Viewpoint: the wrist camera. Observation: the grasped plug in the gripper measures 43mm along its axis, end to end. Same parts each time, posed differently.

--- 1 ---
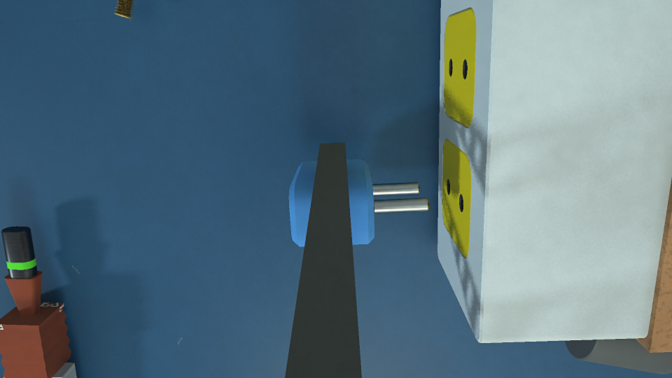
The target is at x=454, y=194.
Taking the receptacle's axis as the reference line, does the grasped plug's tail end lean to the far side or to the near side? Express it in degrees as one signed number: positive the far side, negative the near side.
0.1
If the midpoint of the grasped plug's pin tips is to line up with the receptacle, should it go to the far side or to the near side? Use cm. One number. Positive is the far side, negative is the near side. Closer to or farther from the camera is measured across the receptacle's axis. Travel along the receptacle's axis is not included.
0.00
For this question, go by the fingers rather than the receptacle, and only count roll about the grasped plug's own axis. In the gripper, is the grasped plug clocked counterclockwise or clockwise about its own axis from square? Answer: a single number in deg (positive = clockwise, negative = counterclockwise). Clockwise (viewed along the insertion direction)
-19.5
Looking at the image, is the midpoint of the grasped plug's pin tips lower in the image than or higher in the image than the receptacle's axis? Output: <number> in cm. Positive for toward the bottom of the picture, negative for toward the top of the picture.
0.00
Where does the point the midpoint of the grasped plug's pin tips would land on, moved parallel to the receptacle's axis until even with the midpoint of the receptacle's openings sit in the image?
x=454, y=194

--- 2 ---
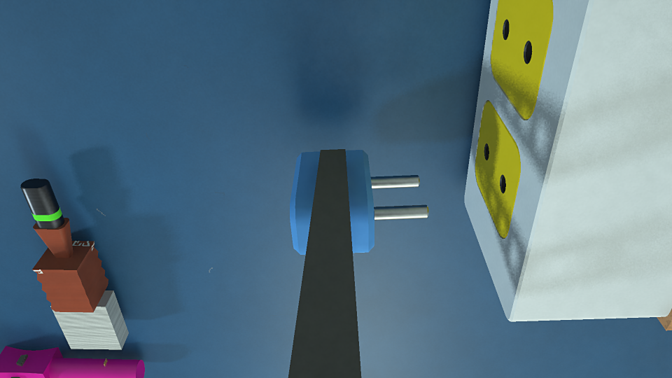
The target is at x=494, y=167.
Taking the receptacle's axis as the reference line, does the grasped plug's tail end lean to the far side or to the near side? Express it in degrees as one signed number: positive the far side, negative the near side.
0.0
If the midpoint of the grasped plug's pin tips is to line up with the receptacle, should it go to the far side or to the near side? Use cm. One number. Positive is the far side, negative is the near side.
-0.56
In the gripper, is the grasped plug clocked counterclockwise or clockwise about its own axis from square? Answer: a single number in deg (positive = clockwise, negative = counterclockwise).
-3.8
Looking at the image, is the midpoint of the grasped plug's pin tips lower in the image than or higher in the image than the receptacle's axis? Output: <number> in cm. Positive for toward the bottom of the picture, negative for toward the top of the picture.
0.83
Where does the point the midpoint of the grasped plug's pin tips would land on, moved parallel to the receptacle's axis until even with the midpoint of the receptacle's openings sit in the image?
x=490, y=192

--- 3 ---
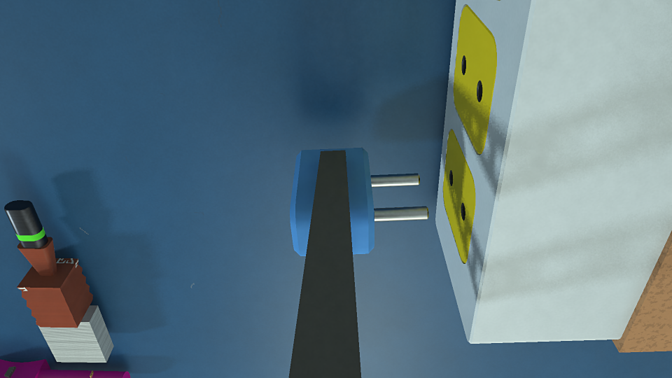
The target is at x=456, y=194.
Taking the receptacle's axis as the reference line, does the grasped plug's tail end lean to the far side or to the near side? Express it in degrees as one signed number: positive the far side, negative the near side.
0.0
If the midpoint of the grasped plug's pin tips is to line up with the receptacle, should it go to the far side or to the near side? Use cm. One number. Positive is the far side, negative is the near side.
0.00
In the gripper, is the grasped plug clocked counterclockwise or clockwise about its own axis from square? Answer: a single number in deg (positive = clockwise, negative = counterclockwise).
0.0
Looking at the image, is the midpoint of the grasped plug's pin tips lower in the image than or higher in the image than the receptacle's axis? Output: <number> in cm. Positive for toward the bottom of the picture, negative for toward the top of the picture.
0.00
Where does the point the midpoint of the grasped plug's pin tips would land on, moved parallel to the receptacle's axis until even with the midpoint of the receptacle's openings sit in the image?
x=456, y=194

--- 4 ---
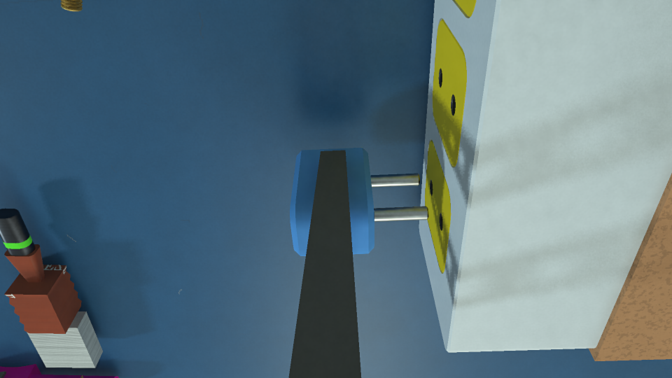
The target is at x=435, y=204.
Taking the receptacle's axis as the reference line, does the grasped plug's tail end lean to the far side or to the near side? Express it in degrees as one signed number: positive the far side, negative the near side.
0.0
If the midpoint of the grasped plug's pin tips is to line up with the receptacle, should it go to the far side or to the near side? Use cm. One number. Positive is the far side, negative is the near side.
0.17
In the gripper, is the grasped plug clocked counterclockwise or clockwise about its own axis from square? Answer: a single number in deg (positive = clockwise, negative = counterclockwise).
0.0
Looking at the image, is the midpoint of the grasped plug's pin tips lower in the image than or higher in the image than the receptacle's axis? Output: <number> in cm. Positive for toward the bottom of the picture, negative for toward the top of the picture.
-0.31
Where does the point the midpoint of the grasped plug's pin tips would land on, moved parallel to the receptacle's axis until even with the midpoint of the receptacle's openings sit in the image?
x=436, y=194

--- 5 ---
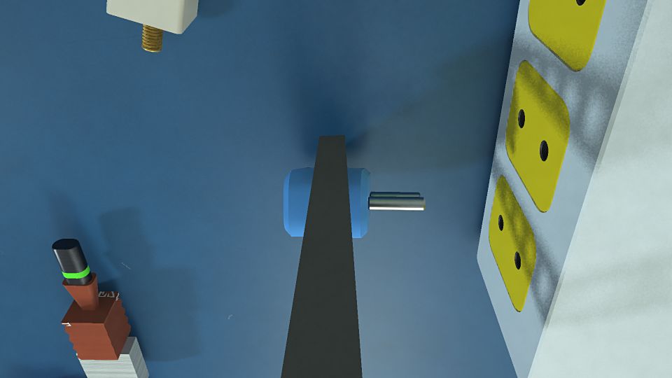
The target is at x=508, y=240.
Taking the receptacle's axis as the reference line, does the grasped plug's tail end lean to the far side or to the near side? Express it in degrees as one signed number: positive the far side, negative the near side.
3.8
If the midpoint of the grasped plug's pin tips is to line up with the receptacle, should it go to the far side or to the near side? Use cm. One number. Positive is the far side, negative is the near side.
0.51
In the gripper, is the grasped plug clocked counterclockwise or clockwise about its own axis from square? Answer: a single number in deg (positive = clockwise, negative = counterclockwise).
-31.3
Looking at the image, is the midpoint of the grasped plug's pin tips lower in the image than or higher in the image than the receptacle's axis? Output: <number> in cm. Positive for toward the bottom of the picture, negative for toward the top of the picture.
-1.42
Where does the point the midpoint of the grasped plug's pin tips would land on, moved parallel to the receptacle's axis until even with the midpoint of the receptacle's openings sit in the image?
x=511, y=197

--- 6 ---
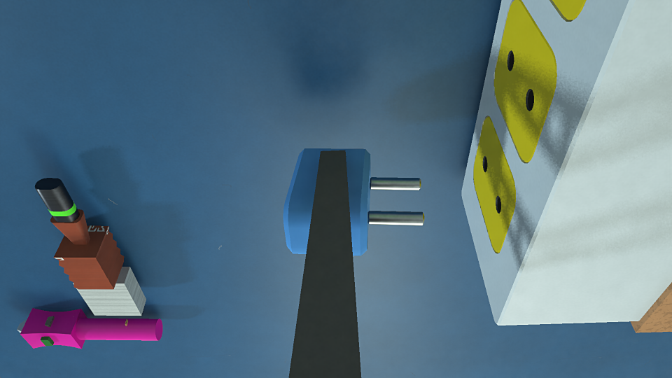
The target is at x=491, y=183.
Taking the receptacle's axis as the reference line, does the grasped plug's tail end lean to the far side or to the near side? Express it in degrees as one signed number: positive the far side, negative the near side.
4.1
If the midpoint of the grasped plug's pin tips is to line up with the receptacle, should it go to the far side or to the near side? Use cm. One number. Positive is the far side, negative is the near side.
0.37
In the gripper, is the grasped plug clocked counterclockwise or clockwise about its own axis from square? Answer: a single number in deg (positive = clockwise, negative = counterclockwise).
0.0
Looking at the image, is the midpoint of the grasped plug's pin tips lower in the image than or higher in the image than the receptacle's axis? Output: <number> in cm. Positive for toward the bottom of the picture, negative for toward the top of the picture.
0.48
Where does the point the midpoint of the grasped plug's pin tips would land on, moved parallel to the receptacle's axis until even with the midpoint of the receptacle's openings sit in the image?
x=495, y=197

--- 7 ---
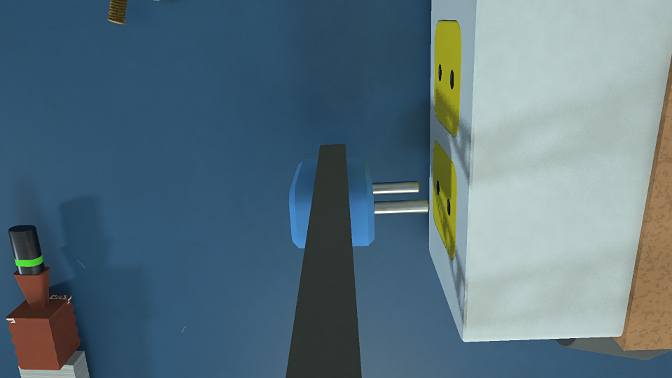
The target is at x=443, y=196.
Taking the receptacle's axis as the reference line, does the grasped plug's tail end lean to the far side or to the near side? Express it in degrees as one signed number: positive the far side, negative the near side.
-0.6
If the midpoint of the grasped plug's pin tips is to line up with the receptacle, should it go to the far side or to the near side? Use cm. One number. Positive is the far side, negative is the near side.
0.52
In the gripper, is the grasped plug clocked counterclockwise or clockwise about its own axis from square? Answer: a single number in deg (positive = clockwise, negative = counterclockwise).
-16.6
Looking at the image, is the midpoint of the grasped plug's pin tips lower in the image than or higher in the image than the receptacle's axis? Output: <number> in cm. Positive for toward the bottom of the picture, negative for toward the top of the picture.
-0.06
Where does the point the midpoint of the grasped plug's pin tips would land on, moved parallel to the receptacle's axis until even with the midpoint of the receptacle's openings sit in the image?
x=445, y=194

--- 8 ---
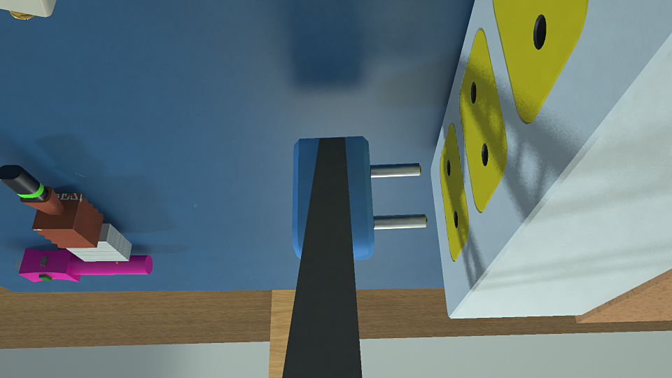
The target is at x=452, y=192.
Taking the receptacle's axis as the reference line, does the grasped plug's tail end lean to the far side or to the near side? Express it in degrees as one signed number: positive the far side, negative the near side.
-0.6
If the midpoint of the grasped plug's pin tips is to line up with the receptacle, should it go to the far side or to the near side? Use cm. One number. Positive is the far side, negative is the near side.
0.01
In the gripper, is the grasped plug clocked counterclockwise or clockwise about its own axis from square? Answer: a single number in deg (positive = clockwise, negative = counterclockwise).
28.1
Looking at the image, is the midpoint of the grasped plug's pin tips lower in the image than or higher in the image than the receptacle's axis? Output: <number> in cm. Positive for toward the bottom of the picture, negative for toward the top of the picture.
0.01
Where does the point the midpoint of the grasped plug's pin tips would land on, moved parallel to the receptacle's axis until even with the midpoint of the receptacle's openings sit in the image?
x=452, y=193
